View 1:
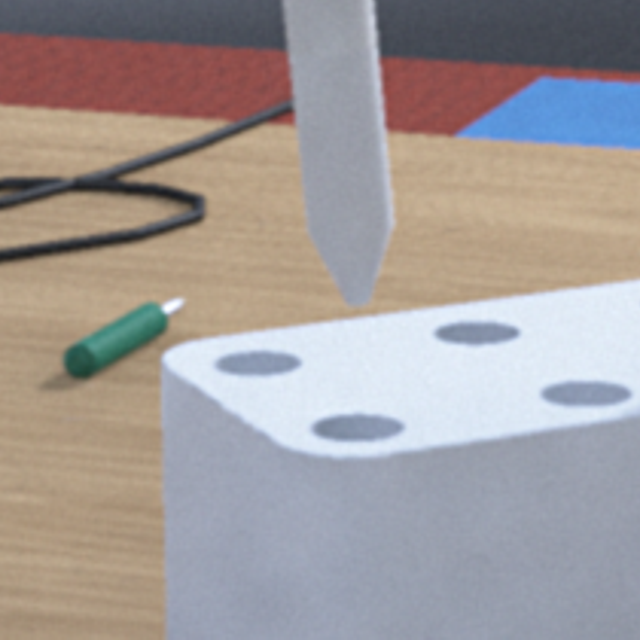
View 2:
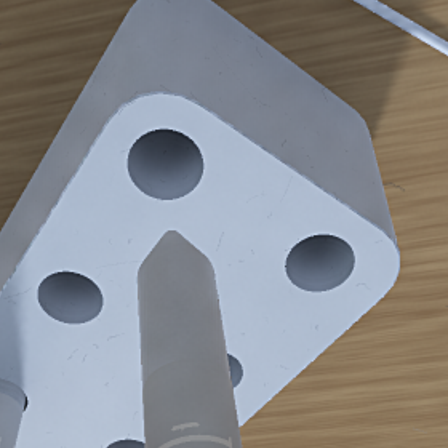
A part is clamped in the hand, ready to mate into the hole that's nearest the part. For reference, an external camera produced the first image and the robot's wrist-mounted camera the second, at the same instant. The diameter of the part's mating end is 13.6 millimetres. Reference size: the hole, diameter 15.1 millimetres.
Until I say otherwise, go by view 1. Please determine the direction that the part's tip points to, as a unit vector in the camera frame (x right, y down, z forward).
[0.09, 0.99, 0.12]
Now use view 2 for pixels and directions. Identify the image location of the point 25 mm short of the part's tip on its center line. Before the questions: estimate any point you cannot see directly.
(180, 326)
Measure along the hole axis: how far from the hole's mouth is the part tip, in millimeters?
18.7 mm
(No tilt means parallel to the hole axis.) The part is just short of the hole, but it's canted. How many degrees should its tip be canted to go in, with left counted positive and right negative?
-6°
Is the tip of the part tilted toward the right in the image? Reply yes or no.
no
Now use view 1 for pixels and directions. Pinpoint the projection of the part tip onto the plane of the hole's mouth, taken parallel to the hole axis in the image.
(359, 419)
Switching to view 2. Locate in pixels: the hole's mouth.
(165, 165)
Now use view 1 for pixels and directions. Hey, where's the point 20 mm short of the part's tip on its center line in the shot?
(345, 178)
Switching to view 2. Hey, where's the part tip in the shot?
(171, 238)
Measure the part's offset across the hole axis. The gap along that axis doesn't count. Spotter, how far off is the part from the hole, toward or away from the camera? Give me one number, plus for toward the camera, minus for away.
-3.7 mm
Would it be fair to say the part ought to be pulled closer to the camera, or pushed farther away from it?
pulled
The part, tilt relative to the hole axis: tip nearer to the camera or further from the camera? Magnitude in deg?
1° further
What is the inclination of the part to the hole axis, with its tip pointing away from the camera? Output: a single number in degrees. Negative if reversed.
1
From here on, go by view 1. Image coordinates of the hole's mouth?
(357, 427)
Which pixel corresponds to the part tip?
(358, 303)
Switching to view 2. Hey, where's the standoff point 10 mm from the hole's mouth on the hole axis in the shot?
(163, 193)
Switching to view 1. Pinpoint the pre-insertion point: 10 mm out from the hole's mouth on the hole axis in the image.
(356, 365)
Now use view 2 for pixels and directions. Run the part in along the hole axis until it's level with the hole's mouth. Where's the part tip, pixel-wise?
(175, 183)
